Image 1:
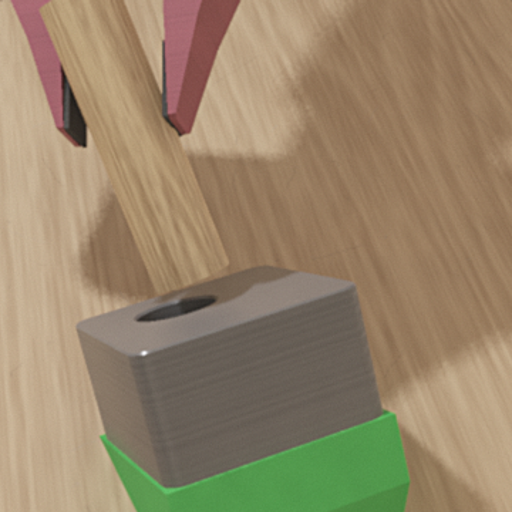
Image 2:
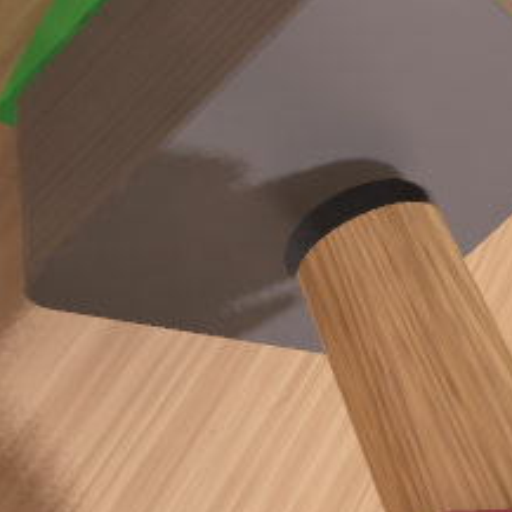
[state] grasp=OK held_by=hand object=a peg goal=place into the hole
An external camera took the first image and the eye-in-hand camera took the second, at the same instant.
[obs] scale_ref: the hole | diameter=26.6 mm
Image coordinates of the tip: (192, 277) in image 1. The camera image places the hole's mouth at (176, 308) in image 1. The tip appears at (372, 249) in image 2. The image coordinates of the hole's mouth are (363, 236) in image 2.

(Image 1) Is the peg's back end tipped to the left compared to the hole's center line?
Yes

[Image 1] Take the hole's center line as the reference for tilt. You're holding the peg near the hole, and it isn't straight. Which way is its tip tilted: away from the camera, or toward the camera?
toward

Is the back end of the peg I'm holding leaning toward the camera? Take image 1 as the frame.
No.

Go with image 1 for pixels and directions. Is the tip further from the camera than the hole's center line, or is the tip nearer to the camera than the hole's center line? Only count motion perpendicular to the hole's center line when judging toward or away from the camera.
Nearer

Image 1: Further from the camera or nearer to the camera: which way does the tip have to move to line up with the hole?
Further
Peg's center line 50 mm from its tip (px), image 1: (131, 128)
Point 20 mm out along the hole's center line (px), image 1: (160, 248)
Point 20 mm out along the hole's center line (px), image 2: (405, 328)
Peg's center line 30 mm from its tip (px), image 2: (450, 423)
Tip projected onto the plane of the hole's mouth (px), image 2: (355, 210)
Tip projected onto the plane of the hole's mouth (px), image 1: (199, 303)

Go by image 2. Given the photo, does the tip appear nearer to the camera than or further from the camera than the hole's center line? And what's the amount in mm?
Nearer, 7.9 mm
